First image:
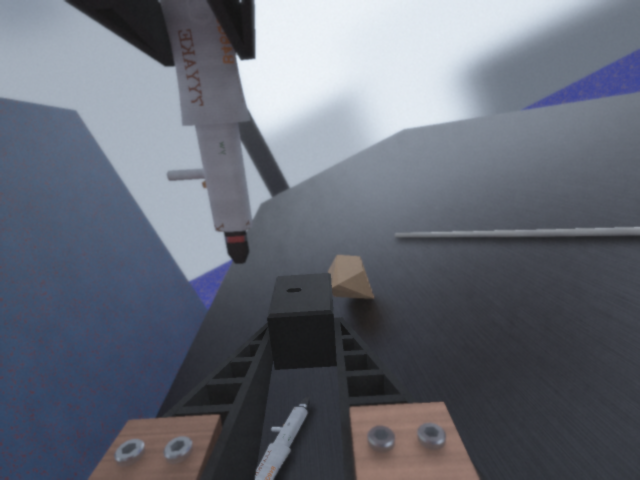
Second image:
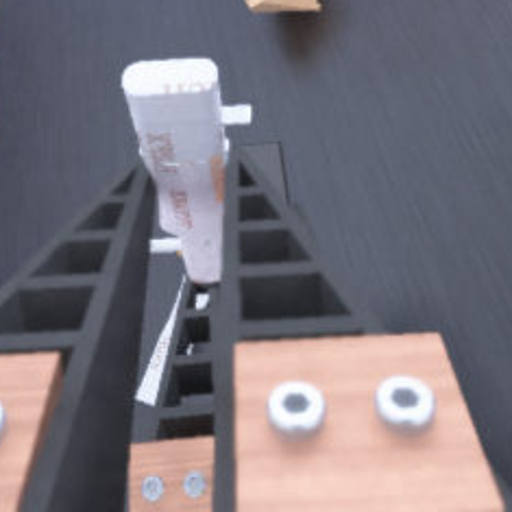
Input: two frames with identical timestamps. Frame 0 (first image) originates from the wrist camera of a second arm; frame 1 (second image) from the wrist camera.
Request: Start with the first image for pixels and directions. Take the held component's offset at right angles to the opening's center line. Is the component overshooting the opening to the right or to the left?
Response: left

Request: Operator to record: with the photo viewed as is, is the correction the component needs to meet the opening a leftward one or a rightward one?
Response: Rightward

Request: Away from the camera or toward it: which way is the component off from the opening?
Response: toward
